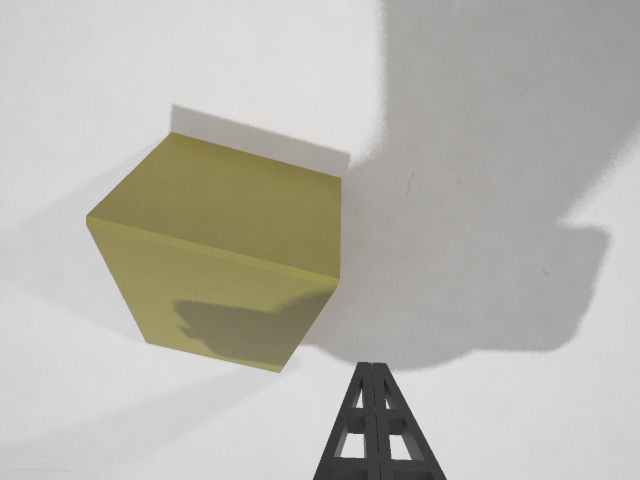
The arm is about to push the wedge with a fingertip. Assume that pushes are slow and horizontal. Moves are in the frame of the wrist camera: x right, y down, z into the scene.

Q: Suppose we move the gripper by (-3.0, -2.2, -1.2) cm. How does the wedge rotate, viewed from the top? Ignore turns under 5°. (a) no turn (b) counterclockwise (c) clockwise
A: a
